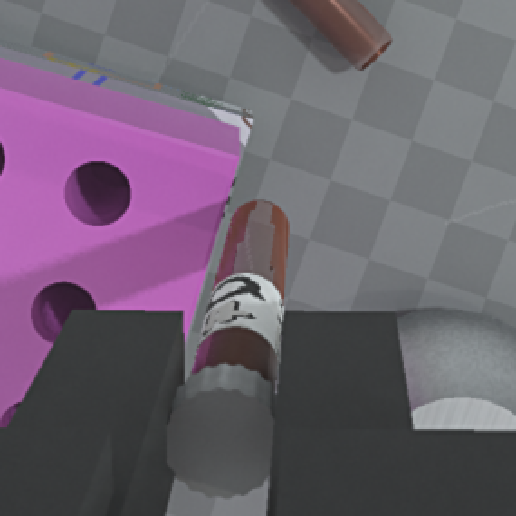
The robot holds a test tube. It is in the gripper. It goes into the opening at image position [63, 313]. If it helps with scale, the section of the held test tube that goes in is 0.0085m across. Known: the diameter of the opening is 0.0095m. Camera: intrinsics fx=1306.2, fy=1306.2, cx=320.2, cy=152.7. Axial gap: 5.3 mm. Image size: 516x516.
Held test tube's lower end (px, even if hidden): [259, 227]
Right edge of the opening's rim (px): [97, 313]
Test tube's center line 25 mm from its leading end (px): [250, 283]
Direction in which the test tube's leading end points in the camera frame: [0.00, -0.22, 0.98]
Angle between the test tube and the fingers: 0 deg
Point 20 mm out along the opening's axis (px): [43, 356]
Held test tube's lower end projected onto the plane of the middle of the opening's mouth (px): [259, 219]
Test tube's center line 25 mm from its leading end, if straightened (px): [262, 270]
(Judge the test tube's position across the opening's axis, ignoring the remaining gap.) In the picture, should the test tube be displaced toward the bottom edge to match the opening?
Yes
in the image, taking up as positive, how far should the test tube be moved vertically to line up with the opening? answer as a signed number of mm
-13.5 mm
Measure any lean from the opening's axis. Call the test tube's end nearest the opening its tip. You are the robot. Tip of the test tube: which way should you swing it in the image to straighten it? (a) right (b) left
b
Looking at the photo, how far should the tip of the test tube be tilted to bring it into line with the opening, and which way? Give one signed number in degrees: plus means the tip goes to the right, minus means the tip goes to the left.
-4°
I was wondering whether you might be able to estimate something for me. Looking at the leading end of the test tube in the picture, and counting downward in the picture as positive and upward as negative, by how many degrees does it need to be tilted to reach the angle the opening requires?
+4°
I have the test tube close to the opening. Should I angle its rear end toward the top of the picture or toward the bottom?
Top
